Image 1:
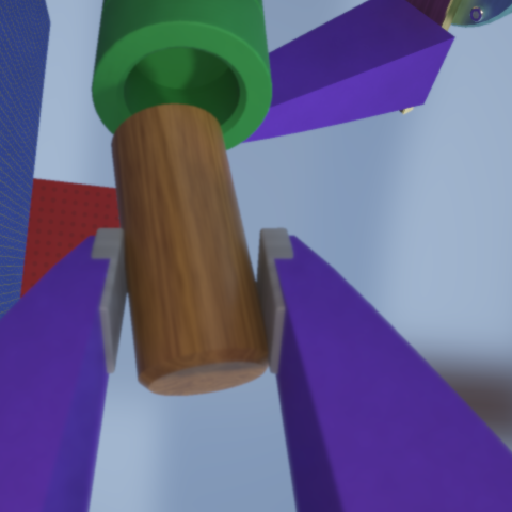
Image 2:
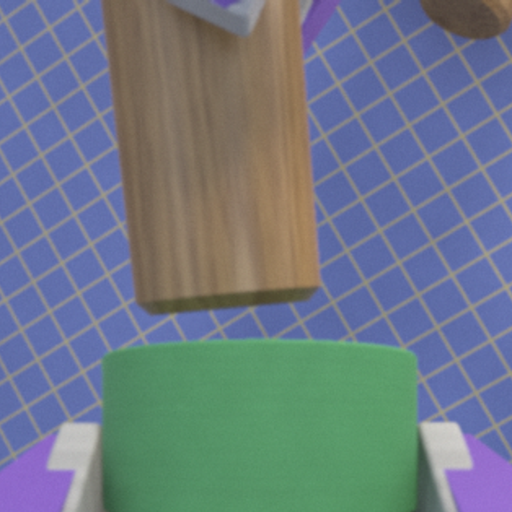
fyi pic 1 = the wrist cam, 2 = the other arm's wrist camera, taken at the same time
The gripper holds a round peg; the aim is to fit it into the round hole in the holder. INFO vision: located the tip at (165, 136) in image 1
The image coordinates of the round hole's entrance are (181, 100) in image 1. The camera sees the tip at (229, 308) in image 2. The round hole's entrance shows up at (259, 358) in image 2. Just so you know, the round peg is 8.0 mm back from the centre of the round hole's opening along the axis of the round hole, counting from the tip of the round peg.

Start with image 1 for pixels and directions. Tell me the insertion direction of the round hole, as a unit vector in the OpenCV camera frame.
[0.01, -0.85, 0.52]

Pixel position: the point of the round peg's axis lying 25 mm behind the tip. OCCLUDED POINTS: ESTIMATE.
(180, 220)

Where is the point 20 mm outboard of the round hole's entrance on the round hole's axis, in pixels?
(180, 160)

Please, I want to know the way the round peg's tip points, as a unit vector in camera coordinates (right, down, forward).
[-0.15, -0.88, 0.44]

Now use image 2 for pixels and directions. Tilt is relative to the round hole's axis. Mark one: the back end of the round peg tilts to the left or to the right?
left

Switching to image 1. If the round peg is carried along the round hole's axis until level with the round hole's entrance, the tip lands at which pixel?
(166, 114)

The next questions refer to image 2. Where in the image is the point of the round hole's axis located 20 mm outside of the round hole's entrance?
(259, 222)

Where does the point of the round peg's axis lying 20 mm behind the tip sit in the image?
(216, 172)

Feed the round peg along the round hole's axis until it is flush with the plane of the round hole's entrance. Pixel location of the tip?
(229, 361)

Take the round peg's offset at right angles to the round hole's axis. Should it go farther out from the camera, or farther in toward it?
Farther in toward the camera, 4.1 mm.

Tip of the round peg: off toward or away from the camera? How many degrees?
Away, 9°

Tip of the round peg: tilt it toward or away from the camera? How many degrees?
Toward, 9°
